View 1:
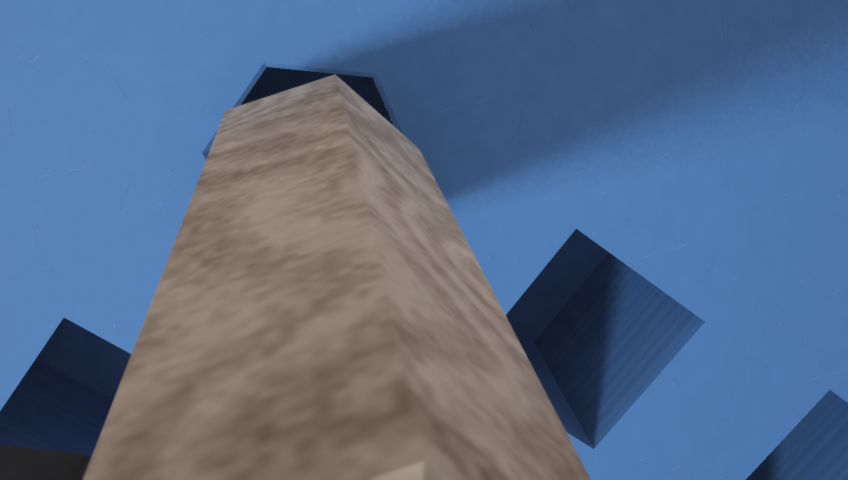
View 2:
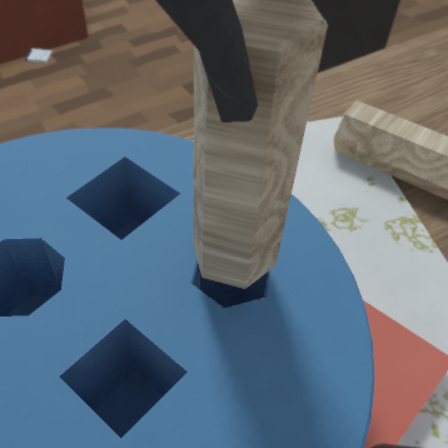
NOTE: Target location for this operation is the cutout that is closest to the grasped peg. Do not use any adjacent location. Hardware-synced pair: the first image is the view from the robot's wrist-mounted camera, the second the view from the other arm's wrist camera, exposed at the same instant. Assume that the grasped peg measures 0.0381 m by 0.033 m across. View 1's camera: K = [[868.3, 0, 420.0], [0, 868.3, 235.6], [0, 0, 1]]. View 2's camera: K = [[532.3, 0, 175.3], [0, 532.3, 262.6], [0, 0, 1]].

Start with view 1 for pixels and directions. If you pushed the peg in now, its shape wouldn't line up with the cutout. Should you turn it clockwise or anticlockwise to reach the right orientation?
Turn it clockwise.

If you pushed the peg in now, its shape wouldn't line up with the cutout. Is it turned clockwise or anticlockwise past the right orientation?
It's turned anticlockwise past it.

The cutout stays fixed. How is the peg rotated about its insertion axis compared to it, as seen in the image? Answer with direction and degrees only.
counterclockwise 24 degrees
